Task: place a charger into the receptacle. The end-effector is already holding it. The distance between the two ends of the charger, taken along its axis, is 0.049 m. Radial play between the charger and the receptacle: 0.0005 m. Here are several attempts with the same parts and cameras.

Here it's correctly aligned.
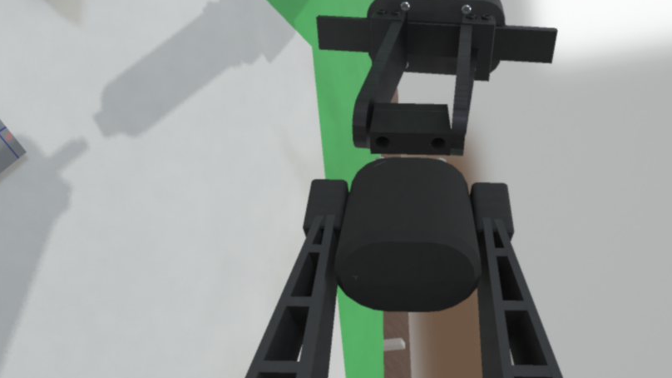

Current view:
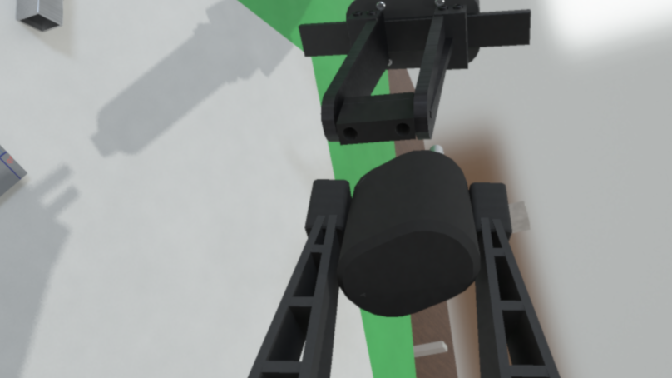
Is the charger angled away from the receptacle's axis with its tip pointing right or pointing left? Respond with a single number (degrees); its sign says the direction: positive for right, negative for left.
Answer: 0
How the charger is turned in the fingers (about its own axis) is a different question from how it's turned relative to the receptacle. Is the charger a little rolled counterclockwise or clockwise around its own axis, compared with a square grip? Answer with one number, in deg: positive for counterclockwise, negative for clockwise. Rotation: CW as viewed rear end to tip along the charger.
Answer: 32
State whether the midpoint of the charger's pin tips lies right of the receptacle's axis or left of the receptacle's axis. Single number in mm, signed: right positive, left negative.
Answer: 12.3
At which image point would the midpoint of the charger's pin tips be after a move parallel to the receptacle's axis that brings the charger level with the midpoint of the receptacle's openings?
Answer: (410, 133)
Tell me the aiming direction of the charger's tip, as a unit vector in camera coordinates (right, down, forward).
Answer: [0.00, -0.49, 0.87]

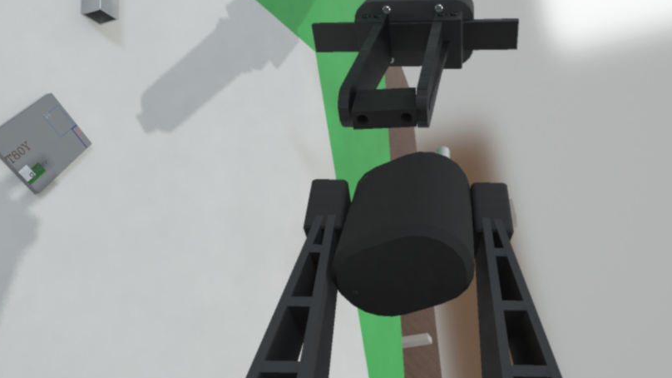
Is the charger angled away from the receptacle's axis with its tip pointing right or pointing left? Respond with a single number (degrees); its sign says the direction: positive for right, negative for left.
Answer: 4
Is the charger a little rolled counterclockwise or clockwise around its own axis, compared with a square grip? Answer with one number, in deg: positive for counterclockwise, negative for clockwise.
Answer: 28
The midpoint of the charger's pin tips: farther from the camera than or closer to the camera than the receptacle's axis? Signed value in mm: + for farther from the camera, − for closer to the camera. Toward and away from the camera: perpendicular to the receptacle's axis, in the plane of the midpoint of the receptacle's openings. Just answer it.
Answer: -12.2
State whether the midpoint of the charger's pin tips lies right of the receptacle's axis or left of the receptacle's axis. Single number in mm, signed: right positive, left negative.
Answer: 12.7
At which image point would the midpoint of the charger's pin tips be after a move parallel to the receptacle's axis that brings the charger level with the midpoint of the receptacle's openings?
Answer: (415, 95)
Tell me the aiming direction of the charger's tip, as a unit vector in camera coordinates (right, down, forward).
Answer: [0.07, -0.51, 0.86]

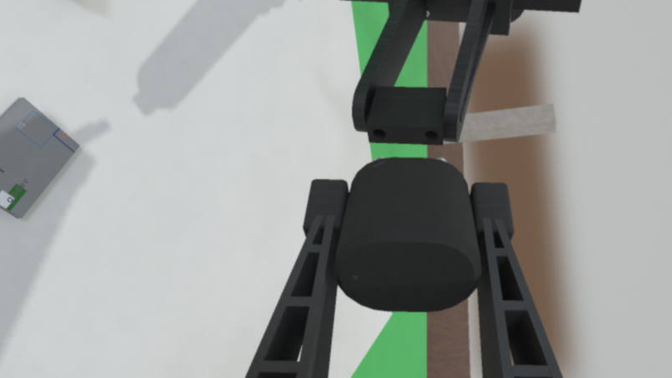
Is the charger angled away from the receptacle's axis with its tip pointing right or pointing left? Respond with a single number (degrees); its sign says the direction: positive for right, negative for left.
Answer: -4
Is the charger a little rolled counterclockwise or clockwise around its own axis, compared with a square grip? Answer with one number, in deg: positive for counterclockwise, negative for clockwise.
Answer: 0
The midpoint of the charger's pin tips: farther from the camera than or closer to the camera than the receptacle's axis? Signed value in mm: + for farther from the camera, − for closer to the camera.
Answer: -7.7
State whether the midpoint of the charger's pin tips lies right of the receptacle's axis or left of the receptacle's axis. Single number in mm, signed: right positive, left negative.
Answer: 3.3
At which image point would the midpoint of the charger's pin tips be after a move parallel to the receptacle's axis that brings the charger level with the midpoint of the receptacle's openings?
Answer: (416, 121)
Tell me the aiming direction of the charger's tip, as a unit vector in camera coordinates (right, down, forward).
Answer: [0.00, -0.51, 0.86]

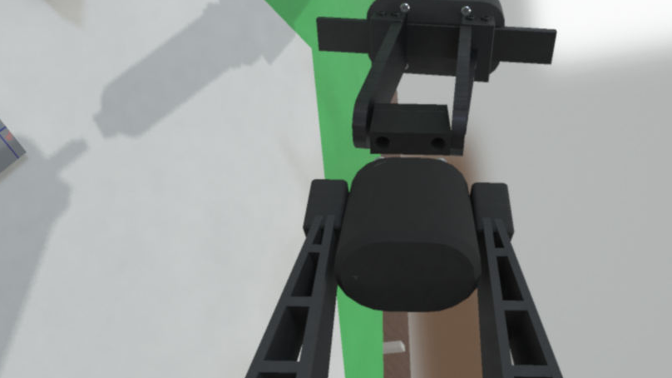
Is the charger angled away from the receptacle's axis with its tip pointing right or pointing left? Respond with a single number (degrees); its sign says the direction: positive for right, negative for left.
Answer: 0
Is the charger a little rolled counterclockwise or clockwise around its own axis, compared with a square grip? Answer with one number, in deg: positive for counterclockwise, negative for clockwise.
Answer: 0
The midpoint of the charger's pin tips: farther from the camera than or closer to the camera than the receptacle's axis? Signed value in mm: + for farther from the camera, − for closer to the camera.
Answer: 0.0
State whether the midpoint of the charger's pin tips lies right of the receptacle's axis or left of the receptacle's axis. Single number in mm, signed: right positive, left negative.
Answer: 0.0
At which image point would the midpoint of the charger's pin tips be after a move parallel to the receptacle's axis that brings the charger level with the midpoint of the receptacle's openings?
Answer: (410, 143)
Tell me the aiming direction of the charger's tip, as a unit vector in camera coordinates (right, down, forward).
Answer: [0.00, -0.51, 0.86]

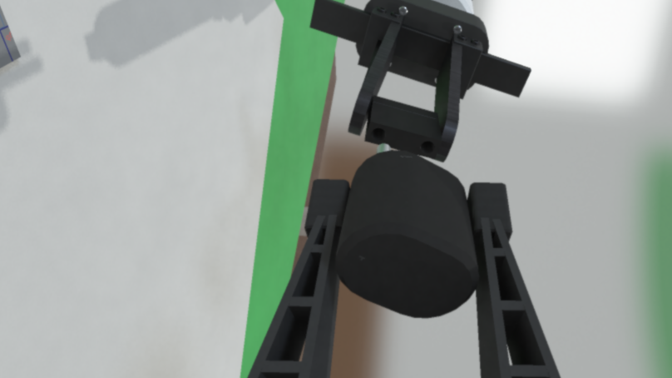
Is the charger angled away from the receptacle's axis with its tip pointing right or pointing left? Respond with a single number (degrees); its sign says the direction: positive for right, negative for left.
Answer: 2
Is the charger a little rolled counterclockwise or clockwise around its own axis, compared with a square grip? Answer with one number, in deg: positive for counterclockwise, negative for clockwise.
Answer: -30
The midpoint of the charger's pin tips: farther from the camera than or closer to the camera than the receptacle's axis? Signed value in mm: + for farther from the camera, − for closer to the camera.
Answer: -5.8
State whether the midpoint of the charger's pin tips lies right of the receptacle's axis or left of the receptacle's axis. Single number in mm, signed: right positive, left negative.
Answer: 2.2
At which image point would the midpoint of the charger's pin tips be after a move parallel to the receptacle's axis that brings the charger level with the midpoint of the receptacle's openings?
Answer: (408, 126)
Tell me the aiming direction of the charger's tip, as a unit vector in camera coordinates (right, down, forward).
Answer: [0.00, -0.51, 0.86]

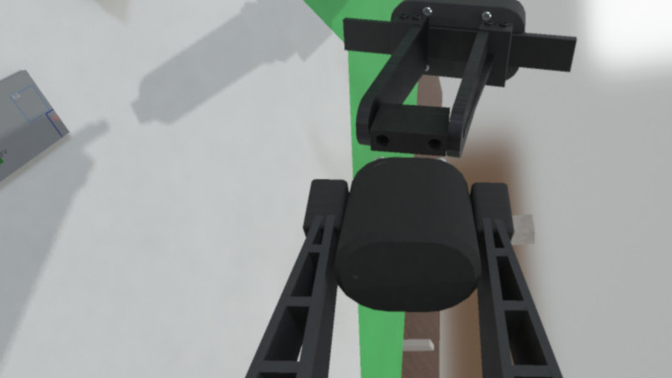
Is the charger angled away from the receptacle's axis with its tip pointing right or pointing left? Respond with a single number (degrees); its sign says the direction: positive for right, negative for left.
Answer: -6
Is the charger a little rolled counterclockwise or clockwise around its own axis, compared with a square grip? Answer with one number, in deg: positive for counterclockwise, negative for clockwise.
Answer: 0
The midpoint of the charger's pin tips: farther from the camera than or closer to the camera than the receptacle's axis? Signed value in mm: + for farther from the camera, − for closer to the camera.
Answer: -4.5
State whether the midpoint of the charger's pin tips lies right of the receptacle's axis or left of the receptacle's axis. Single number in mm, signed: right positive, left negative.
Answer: 2.1
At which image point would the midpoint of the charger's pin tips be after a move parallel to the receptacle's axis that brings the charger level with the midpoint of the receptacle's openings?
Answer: (416, 134)
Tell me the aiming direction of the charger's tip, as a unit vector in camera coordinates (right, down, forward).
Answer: [0.00, -0.51, 0.86]

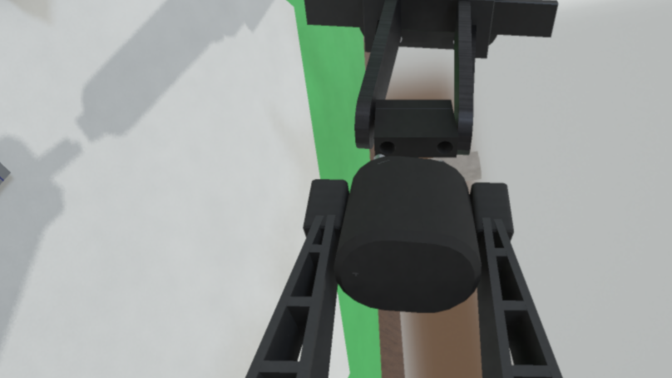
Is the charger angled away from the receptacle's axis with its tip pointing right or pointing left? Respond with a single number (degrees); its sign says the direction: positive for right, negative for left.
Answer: 2
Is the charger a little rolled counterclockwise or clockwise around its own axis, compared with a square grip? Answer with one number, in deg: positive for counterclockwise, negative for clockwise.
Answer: -5
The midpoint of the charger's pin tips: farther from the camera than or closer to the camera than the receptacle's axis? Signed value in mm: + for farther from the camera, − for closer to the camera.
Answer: 0.2
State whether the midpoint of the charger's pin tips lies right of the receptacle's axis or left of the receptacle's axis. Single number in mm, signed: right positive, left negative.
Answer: -2.2
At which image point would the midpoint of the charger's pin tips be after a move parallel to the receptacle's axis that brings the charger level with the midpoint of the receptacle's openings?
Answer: (409, 148)
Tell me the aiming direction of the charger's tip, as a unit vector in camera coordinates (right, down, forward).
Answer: [0.00, -0.51, 0.86]
